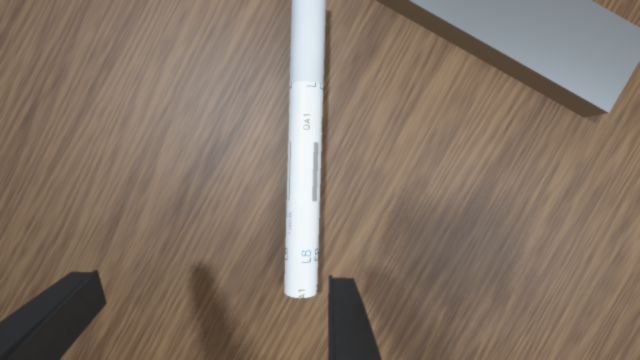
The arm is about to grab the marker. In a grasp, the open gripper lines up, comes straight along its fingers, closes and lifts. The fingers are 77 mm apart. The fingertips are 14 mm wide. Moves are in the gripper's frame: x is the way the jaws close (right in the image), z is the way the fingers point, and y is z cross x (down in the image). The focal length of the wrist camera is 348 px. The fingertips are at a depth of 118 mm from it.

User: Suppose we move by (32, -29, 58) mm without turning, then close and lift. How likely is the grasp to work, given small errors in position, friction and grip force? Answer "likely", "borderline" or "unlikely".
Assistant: borderline
